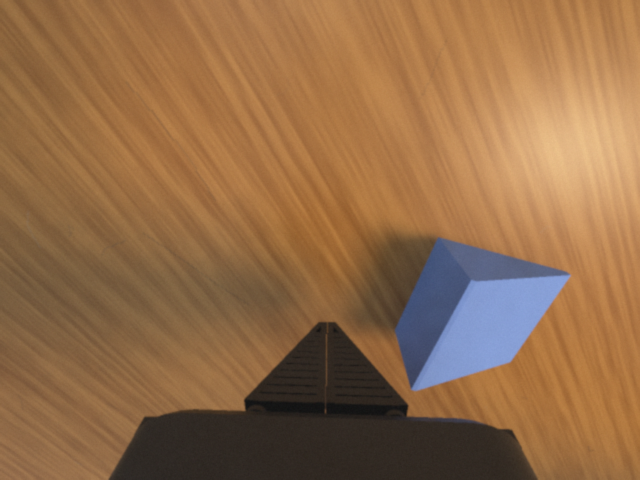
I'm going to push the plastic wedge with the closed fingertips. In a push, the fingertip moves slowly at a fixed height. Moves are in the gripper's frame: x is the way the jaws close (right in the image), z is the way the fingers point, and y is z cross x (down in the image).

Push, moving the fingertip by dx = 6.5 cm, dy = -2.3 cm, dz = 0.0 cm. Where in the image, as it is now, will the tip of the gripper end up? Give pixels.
(497, 290)

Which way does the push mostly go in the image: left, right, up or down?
right

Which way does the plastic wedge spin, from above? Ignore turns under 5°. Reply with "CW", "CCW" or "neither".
CW

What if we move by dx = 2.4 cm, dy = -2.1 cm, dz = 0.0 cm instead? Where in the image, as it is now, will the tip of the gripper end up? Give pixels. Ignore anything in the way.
(389, 292)
